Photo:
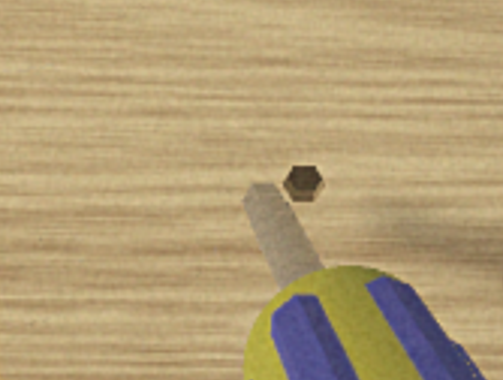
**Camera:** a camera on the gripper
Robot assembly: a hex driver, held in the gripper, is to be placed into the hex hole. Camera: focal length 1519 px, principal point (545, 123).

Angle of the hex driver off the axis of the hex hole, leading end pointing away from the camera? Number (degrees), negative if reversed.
2

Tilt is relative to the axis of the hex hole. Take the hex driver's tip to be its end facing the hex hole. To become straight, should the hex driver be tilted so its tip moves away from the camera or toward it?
It should be tilted so its tip moves toward the camera.

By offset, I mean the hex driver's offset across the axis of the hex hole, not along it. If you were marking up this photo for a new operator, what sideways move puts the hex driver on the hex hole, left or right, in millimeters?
Right, 6.1 mm

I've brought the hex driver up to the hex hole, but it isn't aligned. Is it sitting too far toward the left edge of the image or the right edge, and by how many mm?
The left edge, 6.1 mm

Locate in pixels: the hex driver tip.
(262, 199)

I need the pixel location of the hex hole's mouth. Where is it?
(304, 184)

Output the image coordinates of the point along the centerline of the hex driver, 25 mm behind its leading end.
(285, 246)

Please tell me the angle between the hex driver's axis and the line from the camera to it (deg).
17

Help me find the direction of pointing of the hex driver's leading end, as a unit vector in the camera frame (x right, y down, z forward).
[-0.30, -0.21, 0.93]

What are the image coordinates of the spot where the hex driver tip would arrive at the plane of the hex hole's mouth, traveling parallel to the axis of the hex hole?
(267, 176)
